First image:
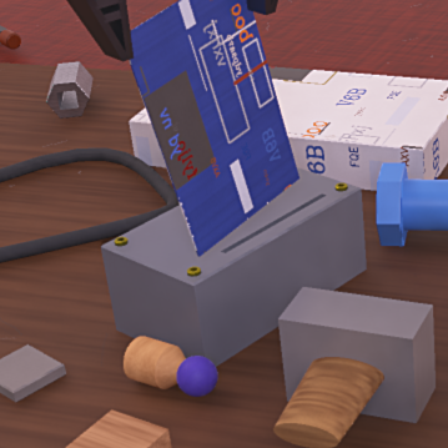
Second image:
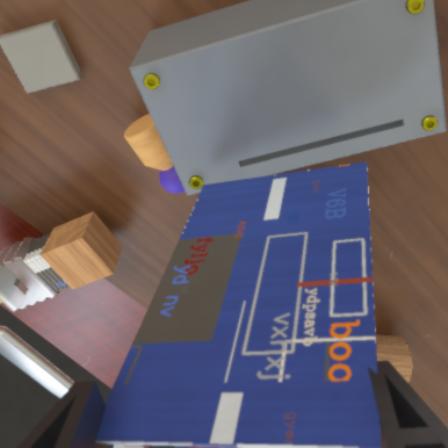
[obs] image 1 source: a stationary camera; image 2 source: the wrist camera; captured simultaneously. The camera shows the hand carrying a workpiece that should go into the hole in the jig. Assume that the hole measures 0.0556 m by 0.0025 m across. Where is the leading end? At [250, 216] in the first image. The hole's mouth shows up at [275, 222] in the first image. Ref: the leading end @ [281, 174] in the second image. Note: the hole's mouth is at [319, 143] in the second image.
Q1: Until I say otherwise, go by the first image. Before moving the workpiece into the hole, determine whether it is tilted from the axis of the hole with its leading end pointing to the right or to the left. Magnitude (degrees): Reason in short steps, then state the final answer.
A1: Leading end at [250, 216]
50 mm back along its center line: [212, 96]
If it were straight, that would be at [235, 87]
The difference has a component of 23.4 px to the left
At about 2.93 px/mm, that's 23.4 / 2.93 = 8.0 mm
Its rear end leans asin(8.0 / 50) = 9° that way, so its leading end points to the right
=> right, 9°
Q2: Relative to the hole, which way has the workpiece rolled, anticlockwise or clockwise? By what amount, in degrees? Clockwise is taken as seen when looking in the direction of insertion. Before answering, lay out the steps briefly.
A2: Across its leading end, its midline runs from [201, 254] to [296, 180]
Matched to the hole, that would run from [202, 255] to [296, 180]
So it's rolled about 1° clockwise
=> clockwise, 1°
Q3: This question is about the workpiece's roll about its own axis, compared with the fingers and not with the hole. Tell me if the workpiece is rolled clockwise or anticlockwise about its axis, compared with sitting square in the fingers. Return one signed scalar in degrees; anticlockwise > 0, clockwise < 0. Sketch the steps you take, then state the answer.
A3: Across its leading end, its midline runs from [201, 254] to [296, 180]
Square in the fingers, that would run from [194, 251] to [303, 183]
So it's rolled about 9° anticlockwise
=> 9
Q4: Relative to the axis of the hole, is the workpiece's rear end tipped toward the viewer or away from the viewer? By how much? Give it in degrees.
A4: toward, 4°
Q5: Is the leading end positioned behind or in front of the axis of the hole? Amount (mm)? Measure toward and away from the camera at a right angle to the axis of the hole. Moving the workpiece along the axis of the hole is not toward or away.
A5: in front, 11.2 mm
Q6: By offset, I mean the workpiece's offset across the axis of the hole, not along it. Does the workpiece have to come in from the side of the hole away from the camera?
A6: No
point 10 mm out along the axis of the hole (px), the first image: [272, 198]
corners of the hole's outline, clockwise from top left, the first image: [220, 251], [321, 193], [326, 195], [225, 253]
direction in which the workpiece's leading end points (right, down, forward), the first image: [0.21, 0.78, 0.59]
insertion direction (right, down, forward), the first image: [0.06, 0.85, 0.52]
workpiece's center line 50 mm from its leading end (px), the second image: [256, 290]
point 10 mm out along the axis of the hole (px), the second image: [323, 159]
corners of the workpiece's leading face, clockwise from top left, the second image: [207, 183], [361, 162], [362, 164], [208, 186]
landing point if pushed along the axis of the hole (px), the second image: [279, 159]
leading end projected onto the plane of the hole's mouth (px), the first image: [253, 238]
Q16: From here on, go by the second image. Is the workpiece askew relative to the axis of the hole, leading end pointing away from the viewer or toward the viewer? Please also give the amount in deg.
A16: away, 2°
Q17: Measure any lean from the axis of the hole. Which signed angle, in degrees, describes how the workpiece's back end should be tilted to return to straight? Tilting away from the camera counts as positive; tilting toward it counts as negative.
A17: +2°
